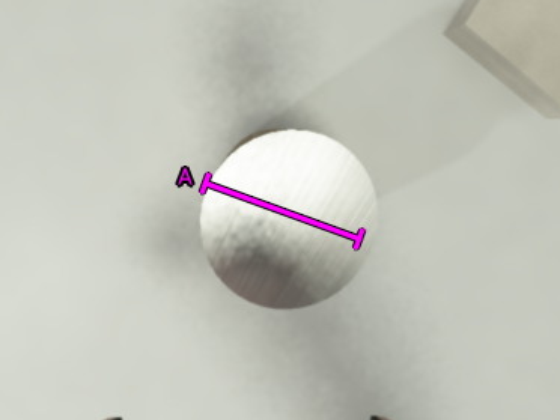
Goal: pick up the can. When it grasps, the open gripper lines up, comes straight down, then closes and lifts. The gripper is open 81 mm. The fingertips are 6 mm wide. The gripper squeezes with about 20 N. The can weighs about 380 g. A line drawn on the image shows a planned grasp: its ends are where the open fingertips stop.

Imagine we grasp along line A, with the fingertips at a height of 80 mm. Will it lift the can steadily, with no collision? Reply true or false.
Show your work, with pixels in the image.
Open fingertips: [205, 183] and [359, 238]
Way in: clear.
The fingers overlap it by 30 mm from their tips.
Width at the pads: 73 mm
Once gripped, the pads press on it head-on.
Weight: about 380 g
Center of mass: [278, 205], 5 mm horizontally from the middle of where it's gripped
The pads can hold that.
Answer: true
